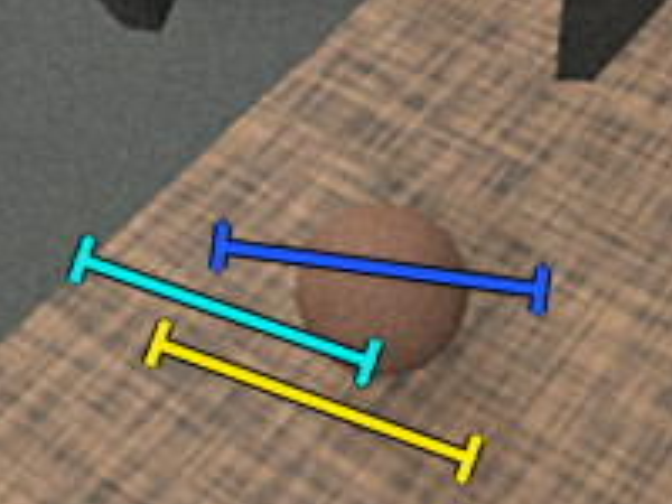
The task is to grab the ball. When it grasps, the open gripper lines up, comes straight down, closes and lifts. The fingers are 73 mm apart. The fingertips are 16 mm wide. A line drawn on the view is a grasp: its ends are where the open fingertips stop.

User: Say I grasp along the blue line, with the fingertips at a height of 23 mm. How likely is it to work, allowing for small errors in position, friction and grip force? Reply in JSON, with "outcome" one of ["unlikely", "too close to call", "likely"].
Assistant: {"outcome": "likely"}
